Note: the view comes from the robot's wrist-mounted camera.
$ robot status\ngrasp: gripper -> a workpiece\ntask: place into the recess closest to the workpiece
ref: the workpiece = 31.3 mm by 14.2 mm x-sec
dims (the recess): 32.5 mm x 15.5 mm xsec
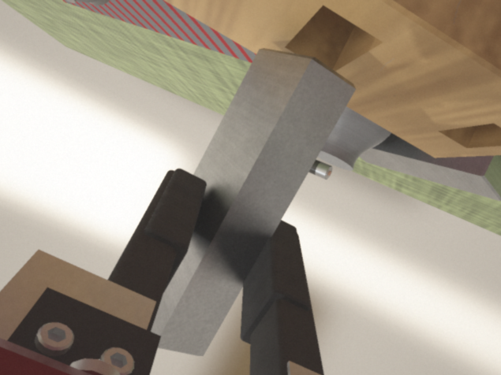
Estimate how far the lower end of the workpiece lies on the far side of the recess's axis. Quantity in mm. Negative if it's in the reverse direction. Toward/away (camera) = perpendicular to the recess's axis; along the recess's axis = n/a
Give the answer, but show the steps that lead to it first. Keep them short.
Tip at [304, 64], recess at [327, 45]
Gap along the axis ≈ 5.6 mm
Pushed straight in, it lands at [314, 45]
Its miss has a component of 6.0 px away from the camera
Scale that way ≈ 1.59 px/mm
Offset = 6.0 / 1.59 = 3.8 mm
So: 3.8
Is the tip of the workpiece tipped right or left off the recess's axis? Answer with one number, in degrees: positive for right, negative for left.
2
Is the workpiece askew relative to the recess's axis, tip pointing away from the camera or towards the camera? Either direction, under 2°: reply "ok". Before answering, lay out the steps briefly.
If it were straight, the workpiece would be seen about 70° from end-on
It's seen about 82° from end-on
Its rear end leans 82 - 70 = 12° away from the camera, so its tip points towards the camera
So: towards
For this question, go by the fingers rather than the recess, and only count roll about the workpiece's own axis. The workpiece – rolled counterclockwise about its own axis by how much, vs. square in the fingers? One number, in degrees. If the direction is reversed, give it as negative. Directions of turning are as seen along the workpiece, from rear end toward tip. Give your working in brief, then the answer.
Across its tip, its midline runs from [286, 52] to [322, 75]
Square in the fingers, that would run from [284, 52] to [325, 76]
So it's rolled about 18° clockwise
So: -18
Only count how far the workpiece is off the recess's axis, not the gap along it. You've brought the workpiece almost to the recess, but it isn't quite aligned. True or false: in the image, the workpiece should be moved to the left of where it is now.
False
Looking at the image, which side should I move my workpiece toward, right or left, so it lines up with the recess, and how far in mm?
Right, 2.9 mm
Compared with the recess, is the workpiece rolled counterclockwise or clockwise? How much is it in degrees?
clockwise, 18°
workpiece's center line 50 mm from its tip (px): [215, 227]
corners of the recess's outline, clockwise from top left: [323, 4], [383, 42], [330, 74], [284, 47]
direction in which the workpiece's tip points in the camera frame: [0.48, -0.87, -0.15]
